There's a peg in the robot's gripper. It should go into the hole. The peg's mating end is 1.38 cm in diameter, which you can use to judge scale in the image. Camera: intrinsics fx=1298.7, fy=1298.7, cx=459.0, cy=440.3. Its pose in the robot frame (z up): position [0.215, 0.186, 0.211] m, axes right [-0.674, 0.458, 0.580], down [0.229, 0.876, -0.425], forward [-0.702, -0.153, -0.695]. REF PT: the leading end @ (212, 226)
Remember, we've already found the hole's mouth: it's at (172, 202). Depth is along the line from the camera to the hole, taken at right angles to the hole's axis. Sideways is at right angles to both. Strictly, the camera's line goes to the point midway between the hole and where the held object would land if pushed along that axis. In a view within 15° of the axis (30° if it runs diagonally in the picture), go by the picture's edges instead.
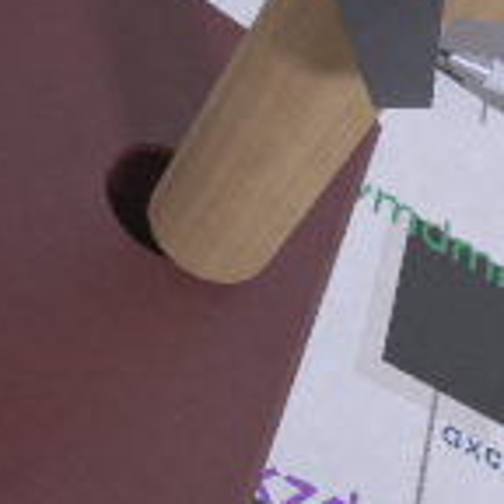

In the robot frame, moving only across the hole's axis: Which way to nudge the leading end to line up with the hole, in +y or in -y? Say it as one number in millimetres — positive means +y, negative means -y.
-4
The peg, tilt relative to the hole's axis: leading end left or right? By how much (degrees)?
4° right
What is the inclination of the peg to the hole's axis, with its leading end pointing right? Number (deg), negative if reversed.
4
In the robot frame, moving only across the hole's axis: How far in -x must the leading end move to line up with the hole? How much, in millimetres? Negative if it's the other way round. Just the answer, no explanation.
-2
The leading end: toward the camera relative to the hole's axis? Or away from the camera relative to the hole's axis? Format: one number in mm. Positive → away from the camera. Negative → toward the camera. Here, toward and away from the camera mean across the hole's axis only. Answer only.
-1
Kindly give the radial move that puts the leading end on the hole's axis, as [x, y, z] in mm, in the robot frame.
[2.1, -4.3, 0.0]
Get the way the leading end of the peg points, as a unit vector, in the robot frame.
[-0.10, 0.01, -0.99]
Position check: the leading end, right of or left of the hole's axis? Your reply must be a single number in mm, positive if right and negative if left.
5
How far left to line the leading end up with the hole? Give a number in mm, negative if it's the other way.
5
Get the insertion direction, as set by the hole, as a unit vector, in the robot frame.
[0.00, 0.00, -1.00]
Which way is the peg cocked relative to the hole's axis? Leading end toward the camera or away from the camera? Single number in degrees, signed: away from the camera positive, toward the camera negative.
4
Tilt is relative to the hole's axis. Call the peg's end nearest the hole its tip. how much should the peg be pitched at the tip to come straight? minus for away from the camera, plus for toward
+4°
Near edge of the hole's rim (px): (140, 240)
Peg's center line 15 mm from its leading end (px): (267, 143)
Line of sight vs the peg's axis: 40°
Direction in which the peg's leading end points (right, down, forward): [-0.50, 0.41, 0.76]
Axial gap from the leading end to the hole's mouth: 2 mm
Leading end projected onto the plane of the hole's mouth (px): (205, 234)
